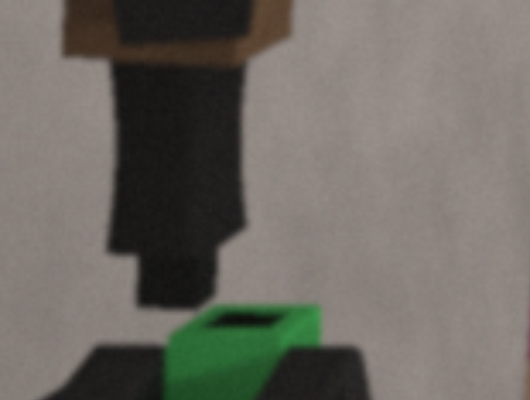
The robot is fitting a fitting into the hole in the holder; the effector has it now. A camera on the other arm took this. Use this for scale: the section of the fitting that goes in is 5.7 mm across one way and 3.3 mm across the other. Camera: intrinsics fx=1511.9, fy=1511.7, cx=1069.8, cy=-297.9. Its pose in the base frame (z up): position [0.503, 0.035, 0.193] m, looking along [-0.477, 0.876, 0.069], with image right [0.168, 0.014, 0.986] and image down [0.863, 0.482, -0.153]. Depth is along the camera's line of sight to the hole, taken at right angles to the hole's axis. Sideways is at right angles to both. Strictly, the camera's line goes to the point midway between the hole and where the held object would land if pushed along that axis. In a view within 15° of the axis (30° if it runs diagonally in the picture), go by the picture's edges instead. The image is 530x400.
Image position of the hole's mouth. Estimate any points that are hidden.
(246, 319)
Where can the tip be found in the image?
(177, 302)
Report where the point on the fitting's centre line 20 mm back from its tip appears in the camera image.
(180, 91)
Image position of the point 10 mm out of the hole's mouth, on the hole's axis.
(250, 210)
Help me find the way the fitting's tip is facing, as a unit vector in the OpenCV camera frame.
[-0.05, 1.00, 0.06]
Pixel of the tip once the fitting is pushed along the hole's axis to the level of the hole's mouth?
(176, 315)
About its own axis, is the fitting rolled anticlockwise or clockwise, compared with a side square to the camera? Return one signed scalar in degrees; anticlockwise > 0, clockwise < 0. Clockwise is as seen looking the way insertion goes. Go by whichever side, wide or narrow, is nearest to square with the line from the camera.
-31
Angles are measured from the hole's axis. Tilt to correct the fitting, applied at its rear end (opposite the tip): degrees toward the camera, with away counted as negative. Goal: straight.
-6°
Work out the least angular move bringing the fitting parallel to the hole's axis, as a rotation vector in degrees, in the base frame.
[0, -2, -6]
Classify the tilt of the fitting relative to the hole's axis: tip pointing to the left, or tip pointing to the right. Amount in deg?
Right, 1 degree
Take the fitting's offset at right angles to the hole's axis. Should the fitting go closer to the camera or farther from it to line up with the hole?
Closer
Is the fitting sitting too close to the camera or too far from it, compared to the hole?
Too far
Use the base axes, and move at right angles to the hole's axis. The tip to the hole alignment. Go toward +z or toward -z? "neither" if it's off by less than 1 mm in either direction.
+z
